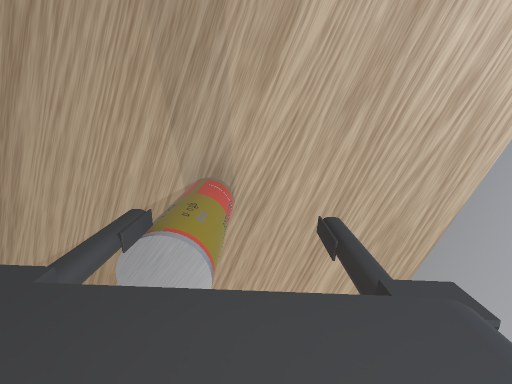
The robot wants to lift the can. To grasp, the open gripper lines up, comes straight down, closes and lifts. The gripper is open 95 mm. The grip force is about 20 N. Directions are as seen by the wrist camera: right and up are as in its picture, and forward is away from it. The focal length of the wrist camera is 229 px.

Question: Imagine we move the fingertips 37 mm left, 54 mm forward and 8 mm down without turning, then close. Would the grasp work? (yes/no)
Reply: yes

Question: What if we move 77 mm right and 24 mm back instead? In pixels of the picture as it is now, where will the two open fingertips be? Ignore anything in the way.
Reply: (293, 223) and (494, 231)

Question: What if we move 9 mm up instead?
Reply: (152, 201) and (317, 208)

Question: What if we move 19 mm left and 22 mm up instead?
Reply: (118, 179) and (283, 186)

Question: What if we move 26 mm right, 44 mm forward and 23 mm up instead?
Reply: (212, 180) and (336, 185)
